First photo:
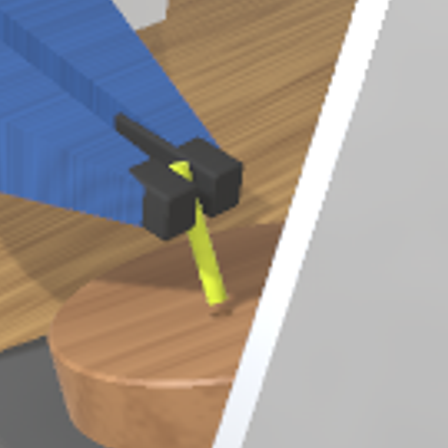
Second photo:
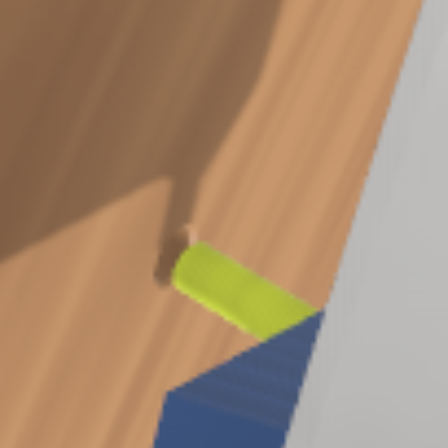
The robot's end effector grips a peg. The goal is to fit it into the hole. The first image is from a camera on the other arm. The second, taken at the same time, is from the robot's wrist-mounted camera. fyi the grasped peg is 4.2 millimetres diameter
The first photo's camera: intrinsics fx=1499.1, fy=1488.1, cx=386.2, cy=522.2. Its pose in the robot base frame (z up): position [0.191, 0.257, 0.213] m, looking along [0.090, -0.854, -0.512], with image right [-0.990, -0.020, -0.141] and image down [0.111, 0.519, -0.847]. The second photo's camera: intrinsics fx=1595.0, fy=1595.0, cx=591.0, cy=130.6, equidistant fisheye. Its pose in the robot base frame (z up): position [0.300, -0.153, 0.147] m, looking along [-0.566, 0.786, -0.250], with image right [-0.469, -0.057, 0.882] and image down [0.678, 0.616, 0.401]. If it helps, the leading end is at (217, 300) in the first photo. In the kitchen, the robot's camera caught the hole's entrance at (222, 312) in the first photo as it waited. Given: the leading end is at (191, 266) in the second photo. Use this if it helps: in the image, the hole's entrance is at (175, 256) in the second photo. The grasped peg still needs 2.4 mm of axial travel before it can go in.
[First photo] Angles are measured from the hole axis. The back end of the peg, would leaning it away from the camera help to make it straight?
No
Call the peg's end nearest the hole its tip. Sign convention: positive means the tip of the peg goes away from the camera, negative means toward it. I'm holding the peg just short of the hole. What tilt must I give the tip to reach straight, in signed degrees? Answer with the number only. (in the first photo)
8
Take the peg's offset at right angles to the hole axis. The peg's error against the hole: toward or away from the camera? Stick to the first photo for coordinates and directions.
Away
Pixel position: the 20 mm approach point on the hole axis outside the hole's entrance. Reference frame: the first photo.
(204, 226)
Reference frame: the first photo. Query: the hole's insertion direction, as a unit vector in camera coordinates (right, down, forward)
[0.14, 0.85, 0.51]
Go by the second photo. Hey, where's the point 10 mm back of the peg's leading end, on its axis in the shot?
(285, 322)
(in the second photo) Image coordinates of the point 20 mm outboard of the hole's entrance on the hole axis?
(383, 367)
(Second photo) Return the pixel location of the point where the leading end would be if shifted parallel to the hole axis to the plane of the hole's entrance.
(167, 253)
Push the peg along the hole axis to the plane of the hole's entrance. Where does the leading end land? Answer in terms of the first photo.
(220, 310)
